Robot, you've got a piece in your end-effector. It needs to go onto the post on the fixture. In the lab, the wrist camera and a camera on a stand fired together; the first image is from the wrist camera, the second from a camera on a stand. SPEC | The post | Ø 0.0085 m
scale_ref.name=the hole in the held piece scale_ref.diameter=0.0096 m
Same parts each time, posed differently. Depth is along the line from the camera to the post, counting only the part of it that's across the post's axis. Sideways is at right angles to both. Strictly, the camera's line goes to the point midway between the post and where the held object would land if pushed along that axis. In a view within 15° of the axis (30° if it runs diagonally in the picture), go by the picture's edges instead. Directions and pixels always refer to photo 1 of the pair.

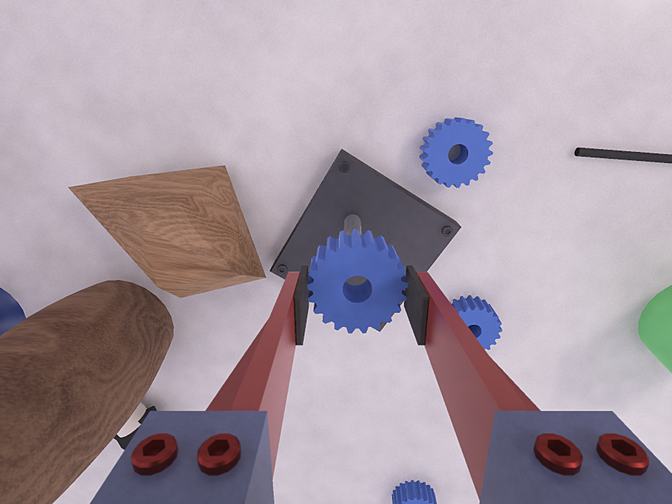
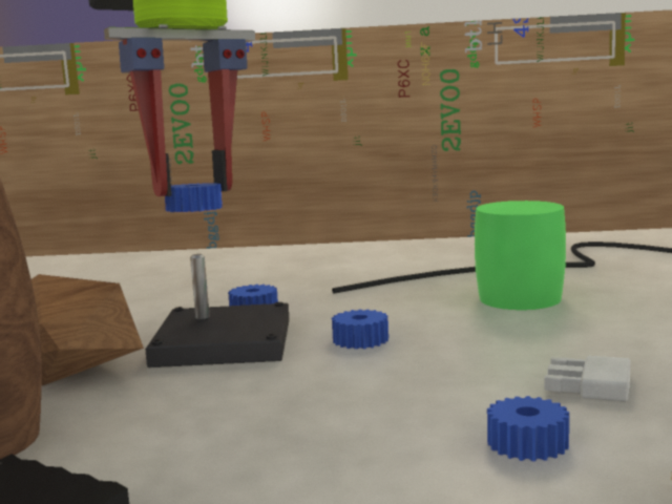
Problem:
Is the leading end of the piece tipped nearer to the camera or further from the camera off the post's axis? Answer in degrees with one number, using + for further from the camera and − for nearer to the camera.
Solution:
+3
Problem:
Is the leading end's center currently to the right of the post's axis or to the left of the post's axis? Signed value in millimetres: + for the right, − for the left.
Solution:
+1.1
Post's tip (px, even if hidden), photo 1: (352, 248)
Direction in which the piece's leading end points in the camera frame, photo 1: [0.00, -0.33, 0.95]

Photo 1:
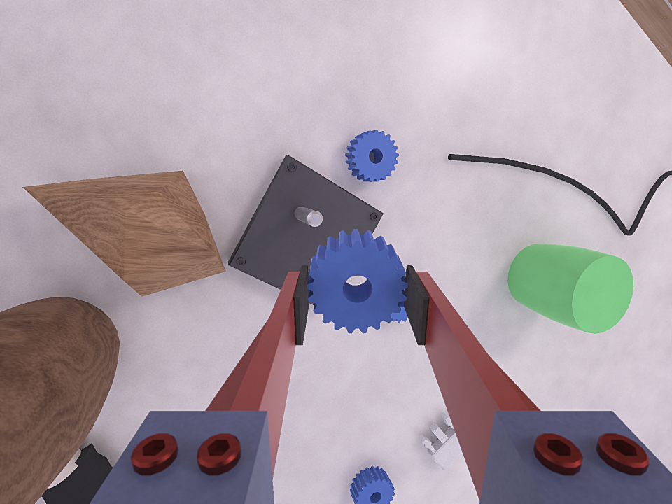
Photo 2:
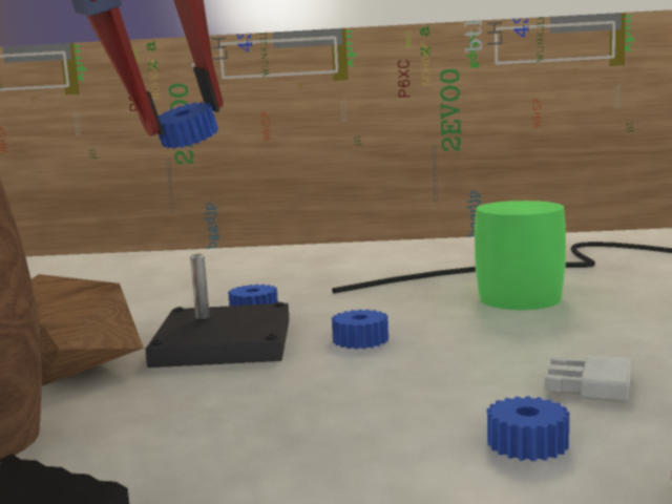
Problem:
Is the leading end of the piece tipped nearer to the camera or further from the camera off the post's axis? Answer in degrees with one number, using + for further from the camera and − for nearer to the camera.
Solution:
+11
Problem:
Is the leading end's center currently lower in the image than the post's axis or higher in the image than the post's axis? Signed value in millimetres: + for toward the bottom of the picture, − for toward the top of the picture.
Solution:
+12.3
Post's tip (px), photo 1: (315, 219)
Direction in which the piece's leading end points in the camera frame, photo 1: [0.00, -0.33, 0.95]

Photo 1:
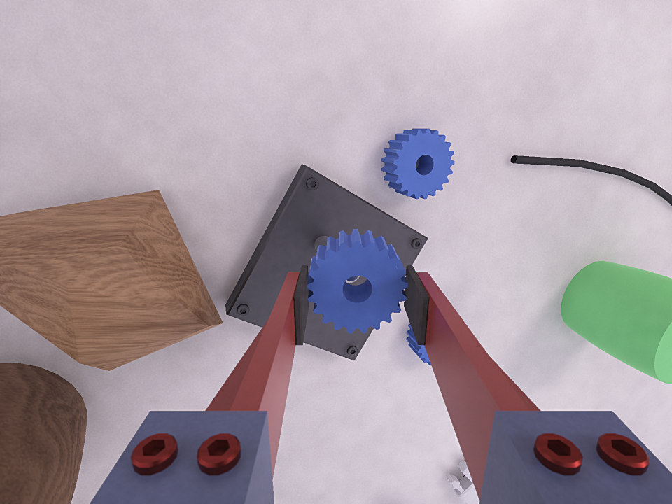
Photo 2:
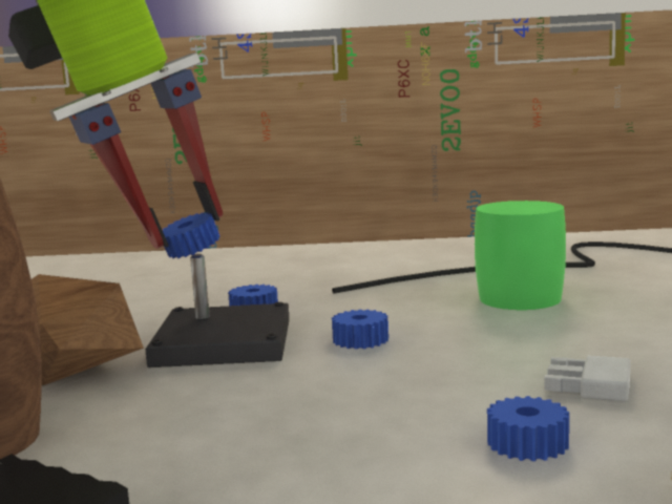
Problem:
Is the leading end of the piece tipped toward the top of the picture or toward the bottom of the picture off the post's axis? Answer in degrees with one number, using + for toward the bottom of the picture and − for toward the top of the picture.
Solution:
-1
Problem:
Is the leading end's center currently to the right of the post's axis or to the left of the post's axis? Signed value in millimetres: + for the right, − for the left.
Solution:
-0.5
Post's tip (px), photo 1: (351, 273)
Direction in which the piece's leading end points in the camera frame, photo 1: [0.00, -0.33, 0.95]
